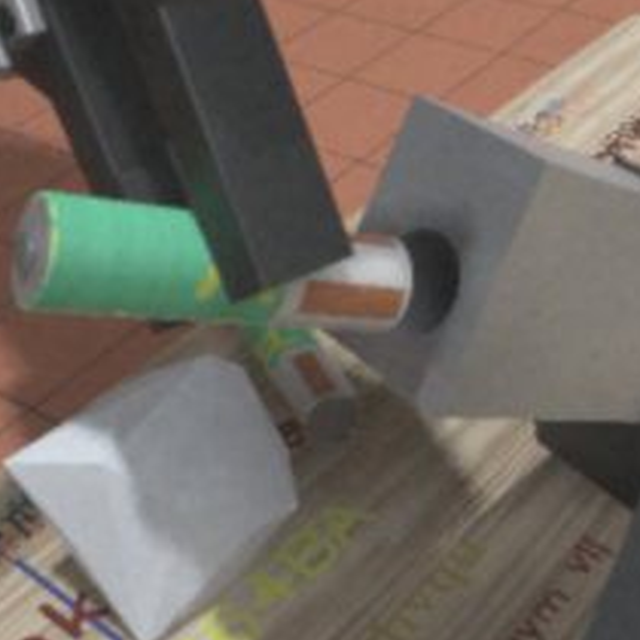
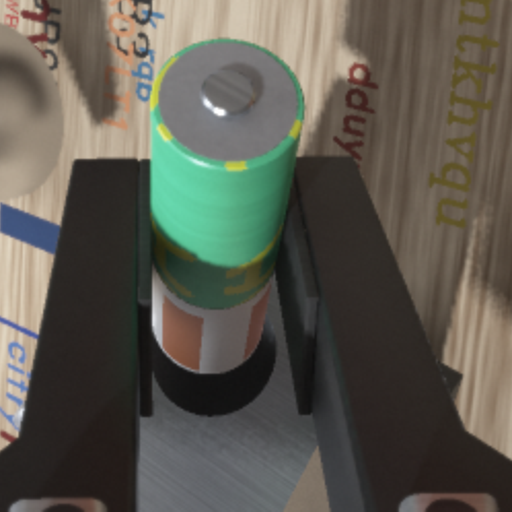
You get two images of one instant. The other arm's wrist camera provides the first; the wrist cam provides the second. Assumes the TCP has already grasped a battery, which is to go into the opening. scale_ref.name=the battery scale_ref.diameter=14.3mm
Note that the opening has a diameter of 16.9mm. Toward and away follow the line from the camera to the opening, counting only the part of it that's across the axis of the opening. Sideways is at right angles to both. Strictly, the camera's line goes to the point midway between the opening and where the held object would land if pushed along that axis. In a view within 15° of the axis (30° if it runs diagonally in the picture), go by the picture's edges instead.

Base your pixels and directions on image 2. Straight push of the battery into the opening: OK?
No. Tilt the battery's back end 10° to the left and 4° further from the camera, pivoting on its tip. Shift the battery 1.1 mm nearer to the camera. Then guide it straight in.
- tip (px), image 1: (385, 285)
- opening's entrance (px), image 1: (419, 281)
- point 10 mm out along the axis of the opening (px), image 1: (372, 273)
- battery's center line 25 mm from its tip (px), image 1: (229, 269)
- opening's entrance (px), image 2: (212, 348)
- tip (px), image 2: (207, 317)
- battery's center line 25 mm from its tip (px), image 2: (215, 225)
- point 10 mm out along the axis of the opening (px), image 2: (200, 317)
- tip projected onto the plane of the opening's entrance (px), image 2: (215, 338)
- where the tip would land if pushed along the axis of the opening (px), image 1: (417, 289)
